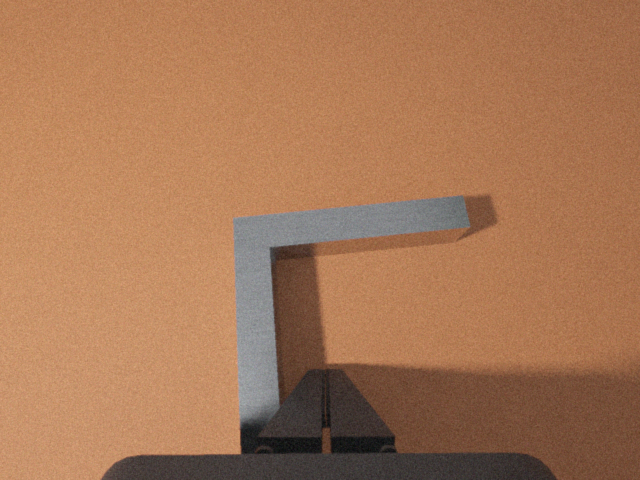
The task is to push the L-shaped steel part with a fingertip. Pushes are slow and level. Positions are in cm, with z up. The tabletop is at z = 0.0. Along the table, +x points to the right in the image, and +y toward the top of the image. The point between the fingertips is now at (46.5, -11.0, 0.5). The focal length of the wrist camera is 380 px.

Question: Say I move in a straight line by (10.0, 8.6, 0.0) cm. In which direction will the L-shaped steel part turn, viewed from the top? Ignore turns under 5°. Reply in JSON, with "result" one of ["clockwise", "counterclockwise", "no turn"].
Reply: {"result": "no turn"}

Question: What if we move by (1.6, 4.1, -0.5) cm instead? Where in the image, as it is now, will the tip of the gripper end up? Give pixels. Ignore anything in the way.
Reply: (358, 282)

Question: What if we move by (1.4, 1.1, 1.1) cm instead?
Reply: (358, 347)
